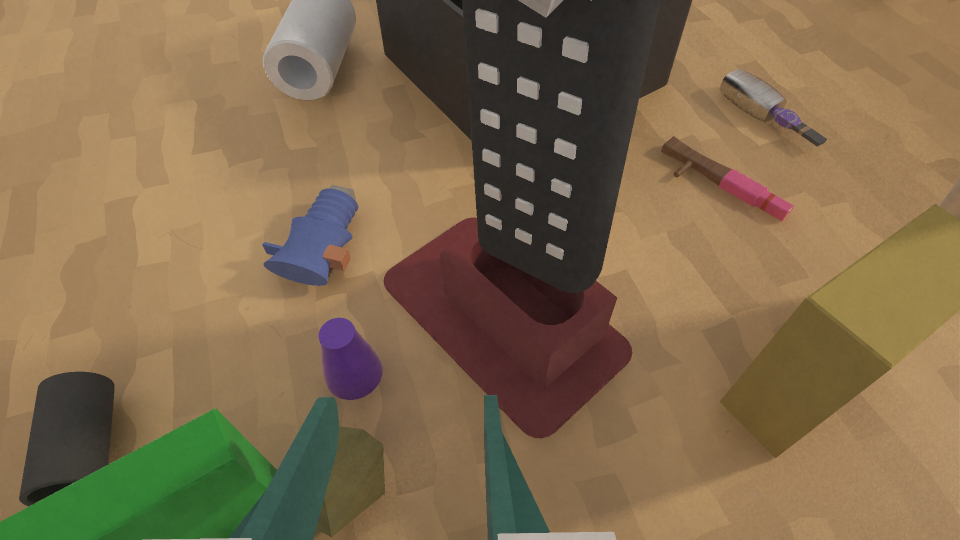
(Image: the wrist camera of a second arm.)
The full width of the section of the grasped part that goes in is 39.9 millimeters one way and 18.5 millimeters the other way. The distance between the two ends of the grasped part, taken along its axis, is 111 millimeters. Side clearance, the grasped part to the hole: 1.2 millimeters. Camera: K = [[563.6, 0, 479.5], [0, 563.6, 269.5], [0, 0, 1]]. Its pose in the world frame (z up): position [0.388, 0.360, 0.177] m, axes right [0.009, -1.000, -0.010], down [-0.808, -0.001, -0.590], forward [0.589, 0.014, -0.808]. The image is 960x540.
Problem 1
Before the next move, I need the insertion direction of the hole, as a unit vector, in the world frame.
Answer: [0.00, 0.00, -1.00]
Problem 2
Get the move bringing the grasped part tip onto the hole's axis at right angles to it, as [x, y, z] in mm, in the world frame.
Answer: [0.3, 3.3, 0.0]
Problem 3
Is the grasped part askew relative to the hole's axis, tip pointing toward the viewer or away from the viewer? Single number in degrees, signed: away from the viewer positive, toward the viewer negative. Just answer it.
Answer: -1
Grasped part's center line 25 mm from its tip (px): (542, 195)
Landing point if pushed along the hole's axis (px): (535, 275)
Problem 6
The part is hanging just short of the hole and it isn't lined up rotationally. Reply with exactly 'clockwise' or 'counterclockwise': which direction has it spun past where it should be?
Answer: counterclockwise
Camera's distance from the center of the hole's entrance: 18.6 cm
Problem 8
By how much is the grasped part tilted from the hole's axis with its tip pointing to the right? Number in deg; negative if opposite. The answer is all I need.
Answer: 2
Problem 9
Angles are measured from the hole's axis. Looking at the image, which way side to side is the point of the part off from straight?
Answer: Right
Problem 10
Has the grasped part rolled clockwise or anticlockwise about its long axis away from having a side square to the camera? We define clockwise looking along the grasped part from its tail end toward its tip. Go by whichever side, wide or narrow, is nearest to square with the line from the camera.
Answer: Clockwise
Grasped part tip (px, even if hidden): (538, 252)
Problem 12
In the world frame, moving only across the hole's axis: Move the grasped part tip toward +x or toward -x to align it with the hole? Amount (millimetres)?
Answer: 0.3 mm +x
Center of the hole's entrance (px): (525, 274)
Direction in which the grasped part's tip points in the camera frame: [0.04, 0.60, 0.80]
